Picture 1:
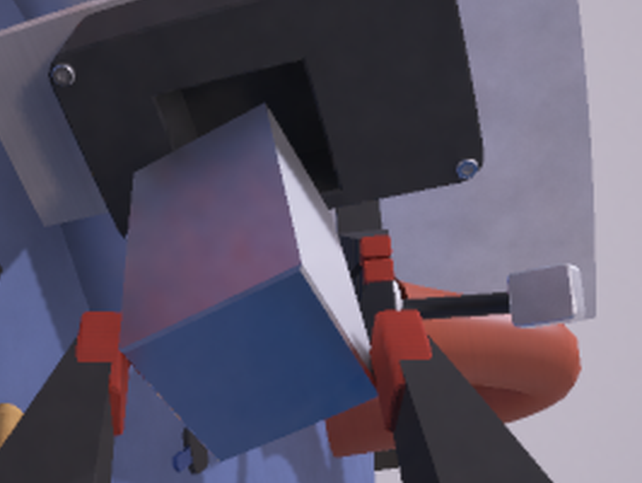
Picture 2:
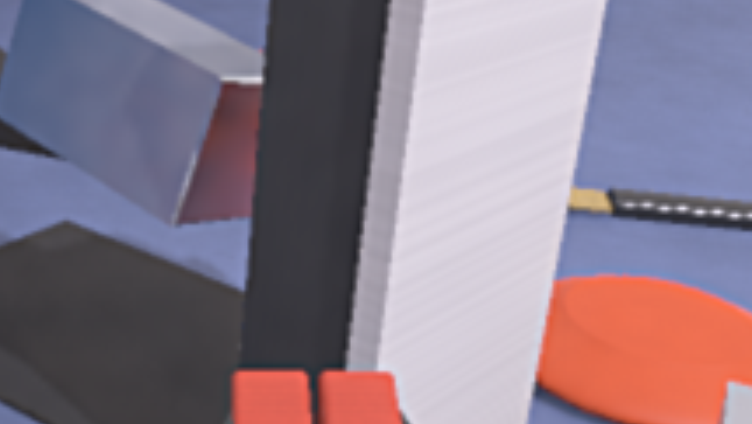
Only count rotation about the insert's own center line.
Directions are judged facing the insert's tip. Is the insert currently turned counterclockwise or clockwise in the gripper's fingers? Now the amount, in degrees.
Clockwise, 30°
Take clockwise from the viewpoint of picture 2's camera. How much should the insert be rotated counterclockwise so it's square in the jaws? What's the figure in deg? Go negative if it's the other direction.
+30
